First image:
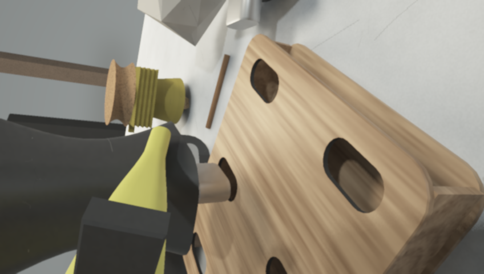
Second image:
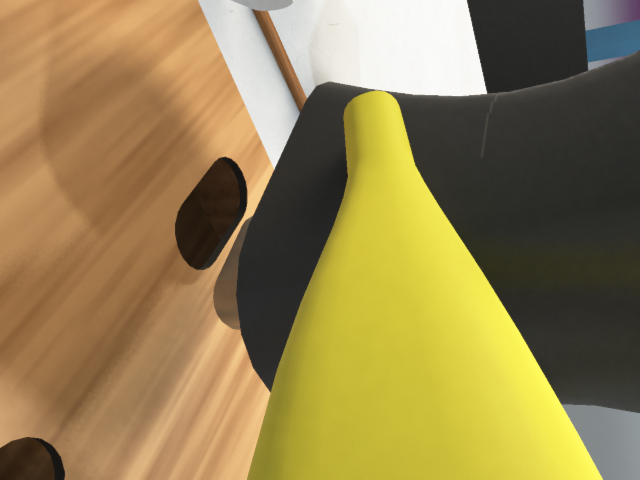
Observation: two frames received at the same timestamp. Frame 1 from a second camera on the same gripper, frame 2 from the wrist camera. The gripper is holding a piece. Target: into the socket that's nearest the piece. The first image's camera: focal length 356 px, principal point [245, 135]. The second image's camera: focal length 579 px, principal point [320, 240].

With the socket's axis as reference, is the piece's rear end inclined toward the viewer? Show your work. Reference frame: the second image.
Tip at [244, 269]
50 mm back along its center line: [523, 243]
If it were straight, that would be at [528, 256]
The difference has a component of 3.3 px toward the viewer
At about 0.91 px/mm, that's 3.3 / 0.91 = 3.6 mm
Its rear end leans asin(3.6 / 50) = 4° that way, so its tip points away from the viewer
Answer: Yes
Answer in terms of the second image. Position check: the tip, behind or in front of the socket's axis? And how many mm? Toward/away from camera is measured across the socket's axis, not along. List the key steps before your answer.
The second image: tip at [244, 269], socket at [214, 211]
The first image: tip at [220, 181], socket at [226, 178]
Let g be the gap along the axis, d the offset away from the second image's camera, and s the offset downward in the second image
s ≈ 11.6 mm
In the second image it looks 4.2 mm out along the axis: 0.81 g + 0.59 d - 0.04 s = 4.2
In the first image it looks 1.3 mm across the axis (down is positive): -0.97 d - 0.23 s = 1.3
Solving: g = 8.7 mm, d = -4.1 mm
Answer: 4.1 mm in front
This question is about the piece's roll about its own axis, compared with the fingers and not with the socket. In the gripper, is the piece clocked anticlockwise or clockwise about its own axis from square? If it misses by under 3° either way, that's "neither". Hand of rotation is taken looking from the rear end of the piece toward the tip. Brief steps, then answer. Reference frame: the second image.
Across its tip, its midline runs from [222, 321] to [264, 224]
Square in the fingers, that would run from [217, 315] to [268, 230]
So it's rolled about 8° anticlockwise
Answer: Anticlockwise
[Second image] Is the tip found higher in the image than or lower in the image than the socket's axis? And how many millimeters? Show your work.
Tip at [244, 269], socket at [214, 211]
Gap along the axis ≈ 8.8 mm
Pushed straight in, it lands at [206, 271]
Its miss has a component of 59.4 px toward the bottom of the picture
Scale that way ≈ 5.11 px/mm
Offset = 59.4 / 5.11 = 11.6 mm
Answer: 11.6 mm lower
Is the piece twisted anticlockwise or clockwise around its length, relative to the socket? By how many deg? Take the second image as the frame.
8° anticlockwise
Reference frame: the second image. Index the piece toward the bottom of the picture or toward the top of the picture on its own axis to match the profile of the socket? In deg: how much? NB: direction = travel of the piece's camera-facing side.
8° up
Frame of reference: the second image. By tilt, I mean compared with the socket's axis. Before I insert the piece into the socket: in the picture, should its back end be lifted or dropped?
Dropped
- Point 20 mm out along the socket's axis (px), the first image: [189, 177]
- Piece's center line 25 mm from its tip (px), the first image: [167, 184]
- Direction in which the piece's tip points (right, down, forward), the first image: [0.89, 0.00, 0.46]
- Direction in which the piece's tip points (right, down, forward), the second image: [-0.86, 0.10, 0.50]
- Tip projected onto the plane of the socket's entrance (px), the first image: [237, 181]
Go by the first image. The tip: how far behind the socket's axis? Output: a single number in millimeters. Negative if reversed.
-12.3
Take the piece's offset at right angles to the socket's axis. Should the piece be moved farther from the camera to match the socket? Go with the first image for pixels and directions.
Yes
